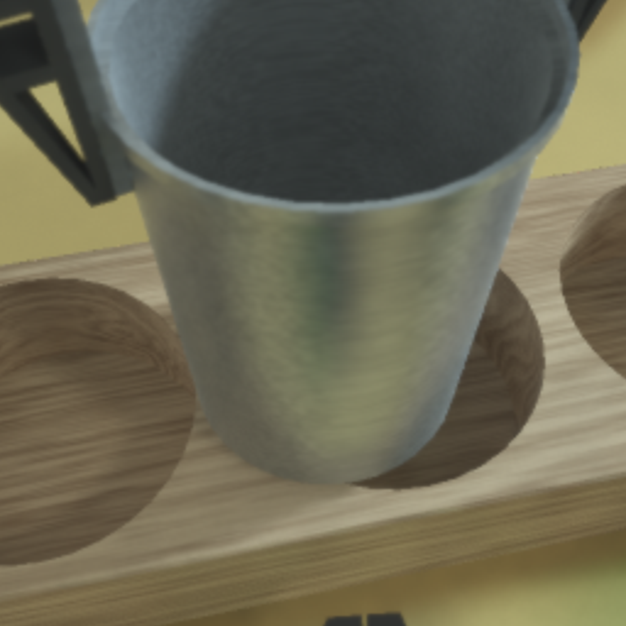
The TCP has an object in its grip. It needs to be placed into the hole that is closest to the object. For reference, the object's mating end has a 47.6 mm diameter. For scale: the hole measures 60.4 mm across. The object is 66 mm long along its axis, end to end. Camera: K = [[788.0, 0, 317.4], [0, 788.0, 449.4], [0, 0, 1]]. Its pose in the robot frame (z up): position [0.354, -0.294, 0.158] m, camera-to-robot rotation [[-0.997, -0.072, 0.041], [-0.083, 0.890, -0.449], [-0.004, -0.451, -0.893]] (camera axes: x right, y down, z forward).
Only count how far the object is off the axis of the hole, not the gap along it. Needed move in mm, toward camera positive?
-7 mm

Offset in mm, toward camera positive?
7 mm

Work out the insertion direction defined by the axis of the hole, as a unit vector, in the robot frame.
[0.00, 0.00, -1.00]

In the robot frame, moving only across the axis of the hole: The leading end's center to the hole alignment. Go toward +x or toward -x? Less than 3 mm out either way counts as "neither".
-x

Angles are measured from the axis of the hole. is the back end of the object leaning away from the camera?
yes

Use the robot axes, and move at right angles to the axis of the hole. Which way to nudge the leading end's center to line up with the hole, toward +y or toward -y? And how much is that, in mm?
-y, 8 mm

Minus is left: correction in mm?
11 mm

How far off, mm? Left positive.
11 mm

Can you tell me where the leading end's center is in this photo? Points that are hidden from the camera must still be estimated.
(325, 369)

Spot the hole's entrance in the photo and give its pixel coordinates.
(385, 345)

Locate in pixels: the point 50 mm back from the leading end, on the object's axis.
(328, 148)

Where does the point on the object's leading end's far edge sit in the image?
(334, 271)

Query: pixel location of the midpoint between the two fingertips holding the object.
(338, 115)

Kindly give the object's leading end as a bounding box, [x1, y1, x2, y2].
[196, 271, 453, 483]

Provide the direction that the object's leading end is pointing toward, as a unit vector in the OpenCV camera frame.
[0.00, 0.48, 0.87]

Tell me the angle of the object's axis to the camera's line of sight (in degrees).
35°

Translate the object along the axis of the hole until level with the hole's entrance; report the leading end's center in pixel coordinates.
(325, 374)

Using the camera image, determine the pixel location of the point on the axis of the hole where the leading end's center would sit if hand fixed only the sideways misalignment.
(386, 339)
